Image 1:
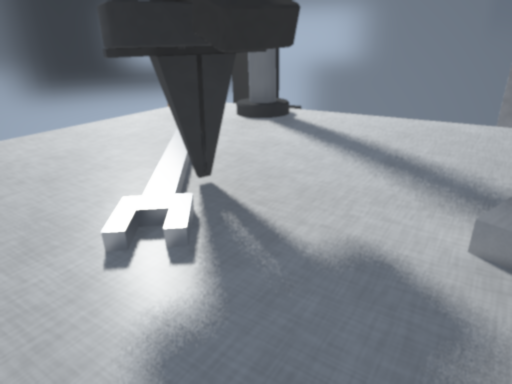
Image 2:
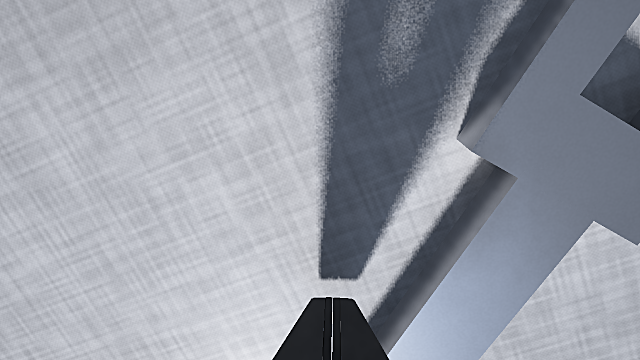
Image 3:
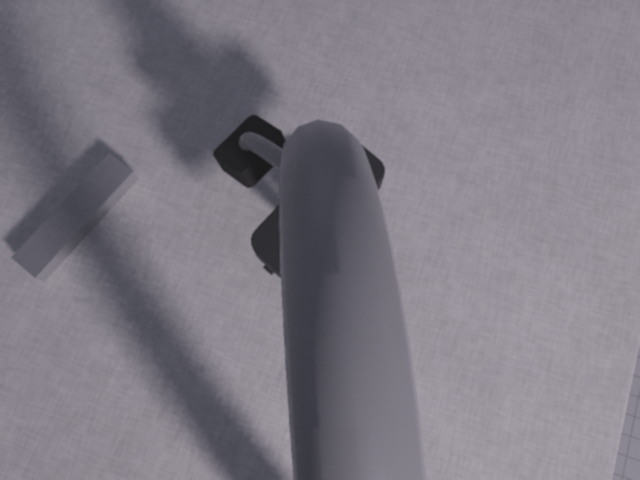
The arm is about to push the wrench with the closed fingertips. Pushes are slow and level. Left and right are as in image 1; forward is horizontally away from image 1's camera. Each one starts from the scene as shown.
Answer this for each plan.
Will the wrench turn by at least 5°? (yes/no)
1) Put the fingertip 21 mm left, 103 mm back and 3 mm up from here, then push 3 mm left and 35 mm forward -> no
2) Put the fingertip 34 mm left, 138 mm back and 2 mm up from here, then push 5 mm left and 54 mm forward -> no
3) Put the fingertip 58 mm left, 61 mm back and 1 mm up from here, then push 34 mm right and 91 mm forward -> no
